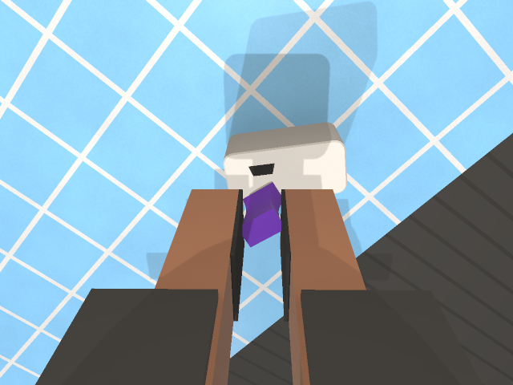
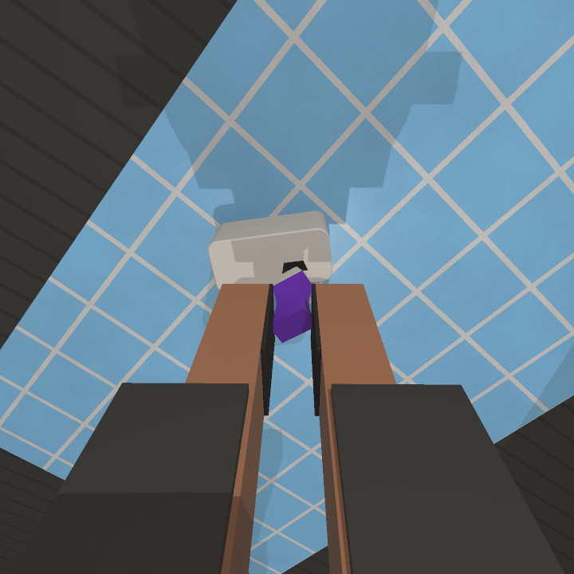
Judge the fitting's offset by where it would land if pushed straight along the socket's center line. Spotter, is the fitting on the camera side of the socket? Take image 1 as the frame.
No

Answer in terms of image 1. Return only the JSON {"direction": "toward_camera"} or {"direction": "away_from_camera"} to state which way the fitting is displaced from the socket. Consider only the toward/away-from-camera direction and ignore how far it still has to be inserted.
{"direction": "away_from_camera"}

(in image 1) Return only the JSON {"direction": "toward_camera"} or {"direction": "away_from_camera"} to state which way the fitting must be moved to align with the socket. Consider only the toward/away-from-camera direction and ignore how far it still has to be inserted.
{"direction": "toward_camera"}

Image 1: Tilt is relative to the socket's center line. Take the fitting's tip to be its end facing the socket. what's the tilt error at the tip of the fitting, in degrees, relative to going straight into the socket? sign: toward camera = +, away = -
-5°

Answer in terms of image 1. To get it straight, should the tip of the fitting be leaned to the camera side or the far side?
Lean it 5° to the camera side.

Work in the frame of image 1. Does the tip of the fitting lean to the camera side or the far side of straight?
It leans to the far side, by 5°.

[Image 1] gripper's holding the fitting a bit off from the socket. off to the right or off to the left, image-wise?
to the right

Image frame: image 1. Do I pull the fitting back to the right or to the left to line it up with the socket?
left

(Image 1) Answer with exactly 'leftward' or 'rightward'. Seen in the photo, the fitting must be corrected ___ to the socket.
leftward

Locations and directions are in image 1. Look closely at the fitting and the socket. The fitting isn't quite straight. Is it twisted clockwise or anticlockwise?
anticlockwise

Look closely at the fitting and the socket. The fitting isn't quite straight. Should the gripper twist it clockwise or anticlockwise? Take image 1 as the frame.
clockwise

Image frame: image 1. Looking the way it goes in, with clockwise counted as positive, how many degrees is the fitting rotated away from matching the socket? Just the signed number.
-24
